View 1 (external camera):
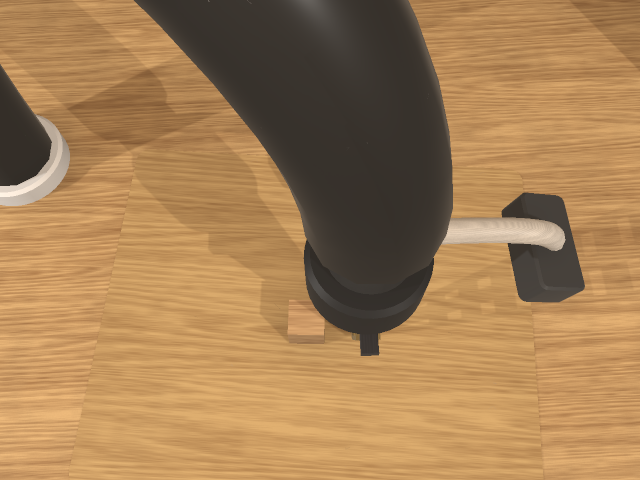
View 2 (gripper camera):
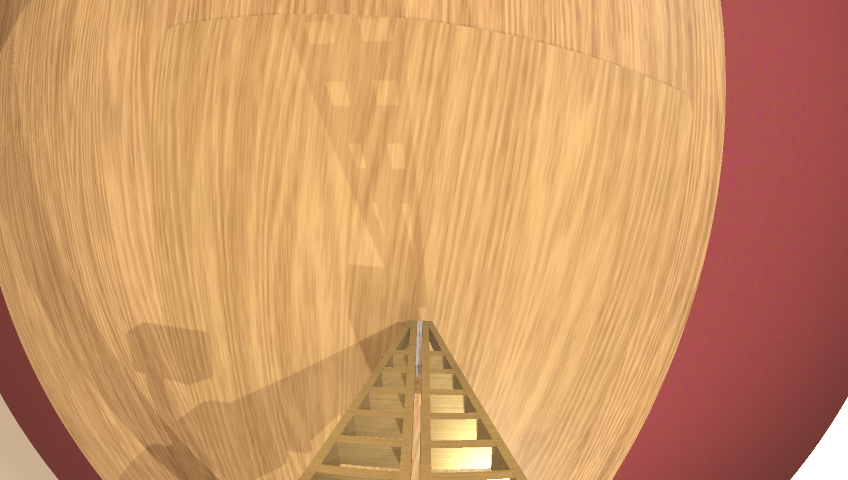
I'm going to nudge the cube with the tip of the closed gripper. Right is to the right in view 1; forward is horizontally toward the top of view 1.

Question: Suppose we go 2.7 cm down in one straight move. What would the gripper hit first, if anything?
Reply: The table
